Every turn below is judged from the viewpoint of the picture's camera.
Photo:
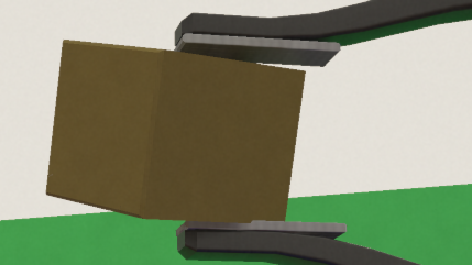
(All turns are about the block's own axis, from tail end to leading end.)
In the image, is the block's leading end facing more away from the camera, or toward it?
Toward
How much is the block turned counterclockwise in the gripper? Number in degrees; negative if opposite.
-18
